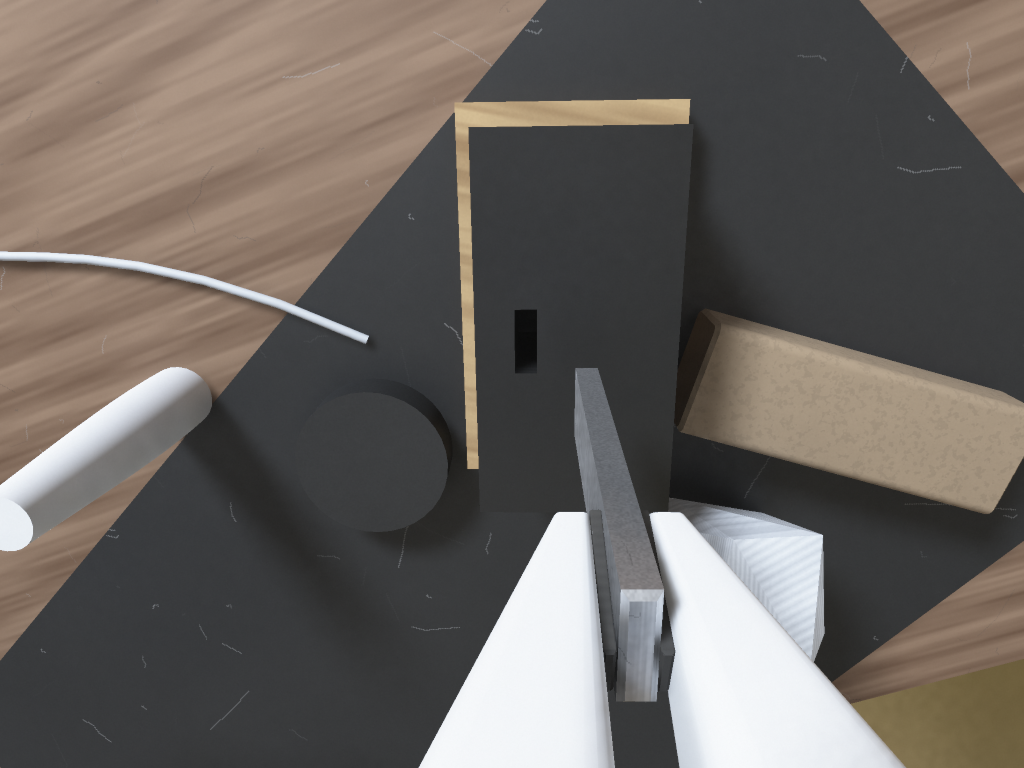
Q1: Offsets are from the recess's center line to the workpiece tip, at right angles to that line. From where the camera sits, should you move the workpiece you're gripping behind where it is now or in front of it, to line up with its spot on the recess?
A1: In front
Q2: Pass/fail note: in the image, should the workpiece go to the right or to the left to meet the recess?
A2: To the left
